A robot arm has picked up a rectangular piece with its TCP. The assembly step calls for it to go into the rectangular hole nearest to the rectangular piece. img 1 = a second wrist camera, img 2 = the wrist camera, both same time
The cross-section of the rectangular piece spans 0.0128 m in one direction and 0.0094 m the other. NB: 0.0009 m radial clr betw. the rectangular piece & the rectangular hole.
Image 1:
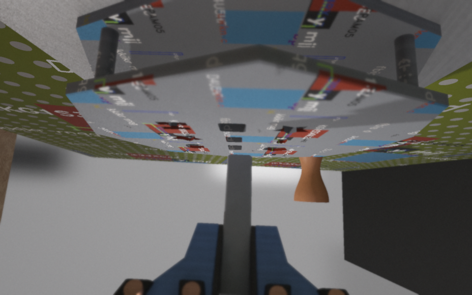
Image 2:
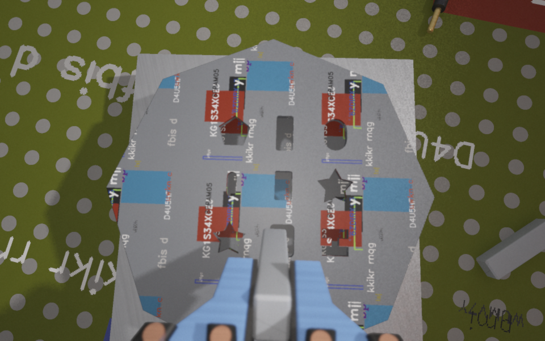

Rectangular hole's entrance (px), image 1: x=232, y=127
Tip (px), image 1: x=239, y=160
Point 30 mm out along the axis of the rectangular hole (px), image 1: x=229, y=202
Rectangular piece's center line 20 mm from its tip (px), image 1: x=237, y=210
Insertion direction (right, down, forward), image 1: [0.04, -0.99, 0.17]
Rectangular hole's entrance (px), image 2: x=281, y=240
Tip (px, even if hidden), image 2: x=274, y=242
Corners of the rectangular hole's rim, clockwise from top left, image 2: x=270, y=223, x=294, y=224, x=293, y=257, x=269, y=256
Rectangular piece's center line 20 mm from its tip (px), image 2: x=273, y=267
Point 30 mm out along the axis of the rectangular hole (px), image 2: x=283, y=249
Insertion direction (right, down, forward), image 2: [0.02, 0.13, 0.99]
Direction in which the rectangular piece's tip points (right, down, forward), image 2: [0.02, -0.16, 0.99]
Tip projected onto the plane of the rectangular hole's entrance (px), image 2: x=274, y=239
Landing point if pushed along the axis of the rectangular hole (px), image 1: x=240, y=128
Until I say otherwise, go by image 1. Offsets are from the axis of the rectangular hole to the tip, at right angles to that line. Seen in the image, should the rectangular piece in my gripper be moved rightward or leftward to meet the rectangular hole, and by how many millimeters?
Leftward, 3 mm
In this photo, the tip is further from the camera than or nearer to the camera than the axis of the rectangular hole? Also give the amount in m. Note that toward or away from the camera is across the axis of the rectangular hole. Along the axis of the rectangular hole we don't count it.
0.000 m
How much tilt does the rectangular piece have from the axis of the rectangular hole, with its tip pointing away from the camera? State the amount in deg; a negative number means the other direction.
17
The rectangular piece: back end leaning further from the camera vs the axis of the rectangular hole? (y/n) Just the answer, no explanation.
No
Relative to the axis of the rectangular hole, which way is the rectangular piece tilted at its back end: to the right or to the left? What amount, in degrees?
0°
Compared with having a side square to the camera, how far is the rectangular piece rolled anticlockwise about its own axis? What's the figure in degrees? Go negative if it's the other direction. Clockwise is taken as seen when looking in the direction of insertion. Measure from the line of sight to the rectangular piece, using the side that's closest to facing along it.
0
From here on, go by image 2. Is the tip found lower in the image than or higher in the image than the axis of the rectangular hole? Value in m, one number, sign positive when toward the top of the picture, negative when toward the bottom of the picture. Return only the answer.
0.000
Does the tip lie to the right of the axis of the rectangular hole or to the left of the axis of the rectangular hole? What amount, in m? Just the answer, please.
0.003 m left
